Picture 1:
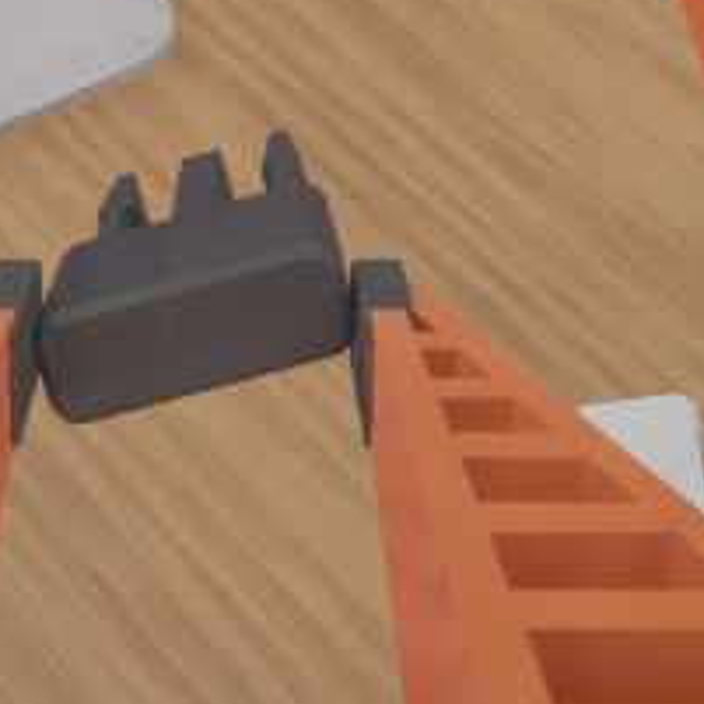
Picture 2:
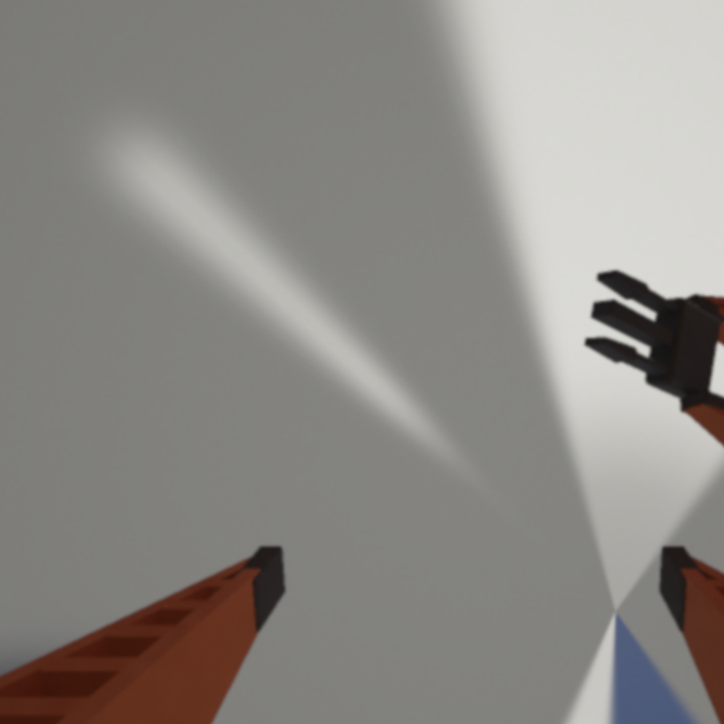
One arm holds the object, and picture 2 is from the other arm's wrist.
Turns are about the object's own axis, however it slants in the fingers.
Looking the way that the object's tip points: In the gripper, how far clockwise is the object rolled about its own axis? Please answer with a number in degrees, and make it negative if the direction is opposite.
-16
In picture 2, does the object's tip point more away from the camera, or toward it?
toward
